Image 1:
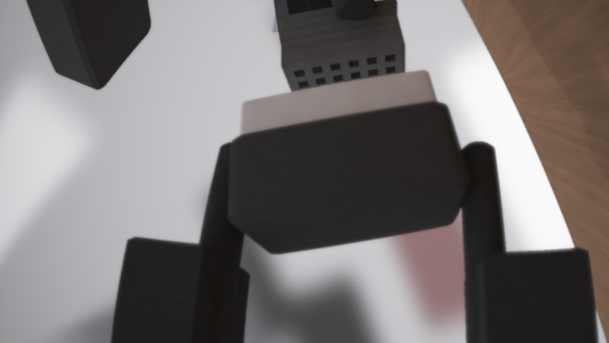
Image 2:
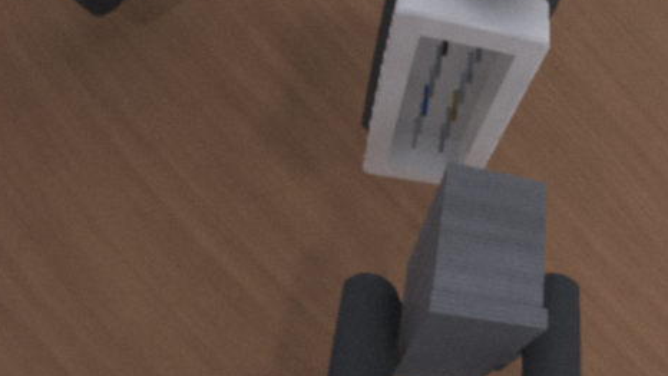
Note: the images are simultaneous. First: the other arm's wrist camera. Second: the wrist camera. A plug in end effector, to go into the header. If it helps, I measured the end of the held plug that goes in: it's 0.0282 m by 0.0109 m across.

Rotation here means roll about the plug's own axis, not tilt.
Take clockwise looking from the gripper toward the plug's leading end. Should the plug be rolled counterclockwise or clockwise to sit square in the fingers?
Counterclockwise

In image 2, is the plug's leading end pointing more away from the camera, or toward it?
Away

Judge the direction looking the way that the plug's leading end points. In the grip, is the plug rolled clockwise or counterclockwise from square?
Clockwise

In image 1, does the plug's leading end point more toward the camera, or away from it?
Toward

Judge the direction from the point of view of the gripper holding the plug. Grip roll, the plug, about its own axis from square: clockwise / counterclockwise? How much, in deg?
Clockwise, 21 degrees
